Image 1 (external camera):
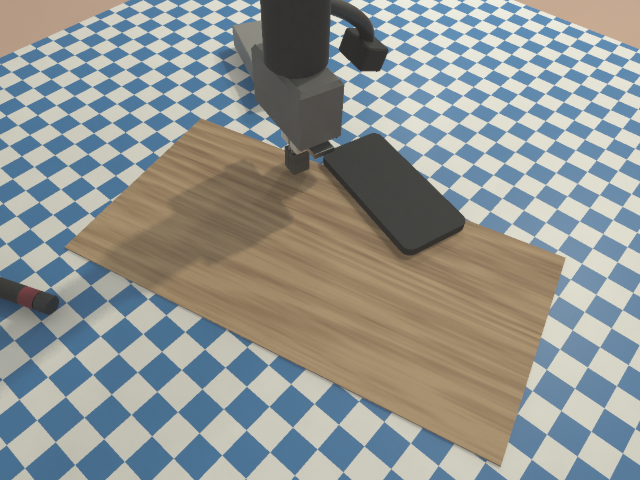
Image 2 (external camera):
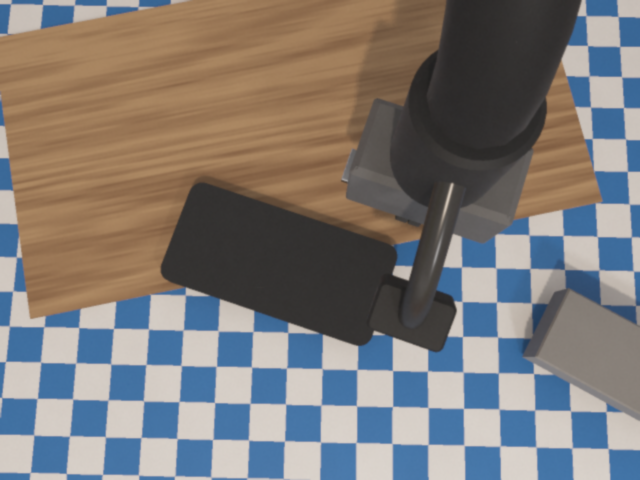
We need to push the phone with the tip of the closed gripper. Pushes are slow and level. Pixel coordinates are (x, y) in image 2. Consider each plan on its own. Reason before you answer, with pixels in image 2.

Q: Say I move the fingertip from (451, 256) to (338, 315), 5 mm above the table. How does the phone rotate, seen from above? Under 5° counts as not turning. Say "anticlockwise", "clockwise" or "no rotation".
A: Center of mass: (279, 263)
Looking along the push, its line passes 50 mm left of the center of mass.
Pushing on the left turns it clockwise.
Answer: clockwise

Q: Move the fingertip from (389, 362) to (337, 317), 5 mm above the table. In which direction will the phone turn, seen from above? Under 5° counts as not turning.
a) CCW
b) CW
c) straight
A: Center of mass: (279, 263)
Looking along the push, its line passes 1 mm left of the center of mass.
That leaves almost no lever to turn it.
Answer: c

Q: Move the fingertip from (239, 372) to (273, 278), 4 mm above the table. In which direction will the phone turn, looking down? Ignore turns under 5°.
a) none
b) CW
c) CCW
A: Center of mass: (279, 263)
Looking along the push, its line passes 1 mm left of the center of mass.
That leaves almost no lever to turn it.
Answer: a

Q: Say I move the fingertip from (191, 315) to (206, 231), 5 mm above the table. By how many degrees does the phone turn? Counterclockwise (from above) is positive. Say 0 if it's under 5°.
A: Center of mass: (279, 263)
Looking along the push, its line passes 53 mm left of the center of mass.
Pushing on the left turns it clockwise.
Answer: -29

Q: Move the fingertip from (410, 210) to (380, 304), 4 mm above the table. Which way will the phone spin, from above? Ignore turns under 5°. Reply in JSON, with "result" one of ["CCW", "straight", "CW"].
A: Center of mass: (279, 263)
Looking along the push, its line passes 74 mm left of the center of mass.
Pushing on the left turns it clockwise.
Answer: {"result": "CW"}
